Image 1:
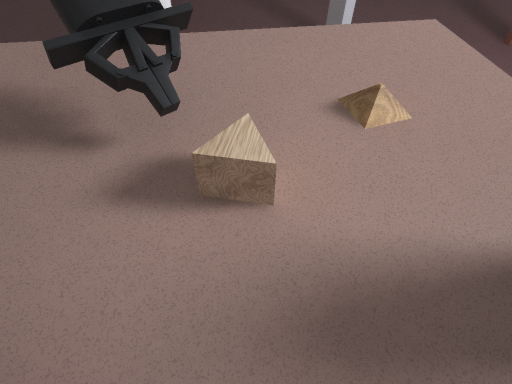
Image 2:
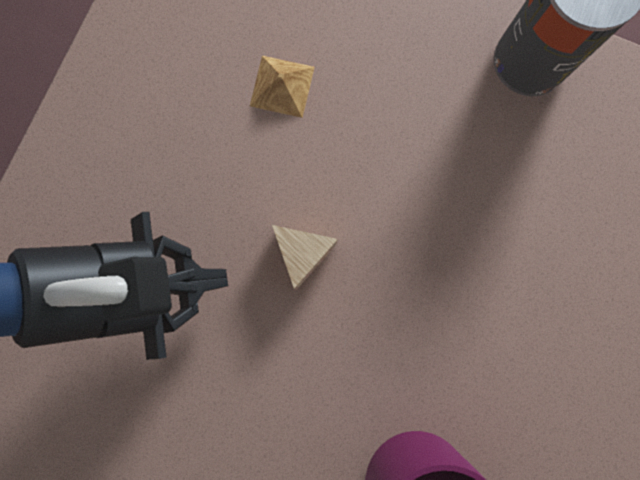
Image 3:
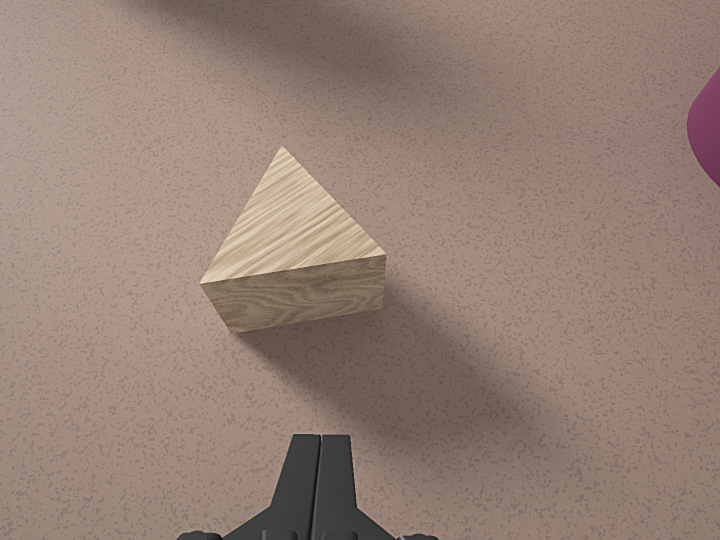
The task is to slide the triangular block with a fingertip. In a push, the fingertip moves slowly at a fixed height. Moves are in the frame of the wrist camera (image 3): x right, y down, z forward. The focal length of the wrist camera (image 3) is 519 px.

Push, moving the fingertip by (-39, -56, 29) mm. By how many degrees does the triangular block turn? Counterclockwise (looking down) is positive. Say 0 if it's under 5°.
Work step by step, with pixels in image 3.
The push goes from (322, 459) to (198, 235).
In image 3, it goes mostly up.
The center of mass is at (297, 256). Projected to the push's height, it's at (291, 232).
The push's line passes left of the center of mass.
Pushing up, left of the center of mass, turns it clockwise.
Answer: -43

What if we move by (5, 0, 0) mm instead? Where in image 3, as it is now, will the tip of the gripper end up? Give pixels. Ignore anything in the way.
(340, 459)

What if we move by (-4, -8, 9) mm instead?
(310, 417)

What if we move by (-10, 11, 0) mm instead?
(281, 503)

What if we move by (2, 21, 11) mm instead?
(331, 525)
